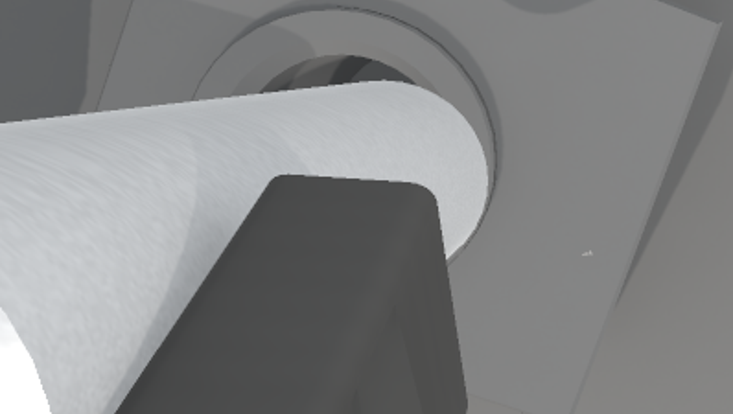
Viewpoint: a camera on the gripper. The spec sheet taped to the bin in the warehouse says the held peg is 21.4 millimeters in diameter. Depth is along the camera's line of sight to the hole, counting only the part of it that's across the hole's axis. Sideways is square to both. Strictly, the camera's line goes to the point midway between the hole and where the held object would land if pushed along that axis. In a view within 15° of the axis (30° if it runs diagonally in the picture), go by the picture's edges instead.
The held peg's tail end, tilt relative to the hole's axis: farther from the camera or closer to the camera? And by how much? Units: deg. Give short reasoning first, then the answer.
Tip at [392, 176]
50 mm back along its center line: [58, 322]
If it were straight, that would be at [50, 342]
The difference has a component of 16.0 px closer to the camera
At about 19.65 px/mm, that's 16.0 / 19.65 = 0.8 mm
Its tail end leans asin(0.8 / 50) = 1° that way, so its tip points farther from the camera
So: 1° closer
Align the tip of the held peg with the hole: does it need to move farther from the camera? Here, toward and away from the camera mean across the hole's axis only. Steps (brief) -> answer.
Tip at [392, 176], hole at [339, 158]
Gap along the axis ≈ 18.3 mm
Pushed straight in, it lands at [442, 152]
Its miss has a component of 96.2 px closer to the camera
Scale that way ≈ 7.77 px/mm
Offset = 96.2 / 7.77 = 12.4 mm
So: yes
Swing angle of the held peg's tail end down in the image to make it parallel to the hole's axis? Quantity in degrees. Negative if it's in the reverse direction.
1
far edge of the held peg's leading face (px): [317, 207]
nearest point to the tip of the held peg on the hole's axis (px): [268, 184]
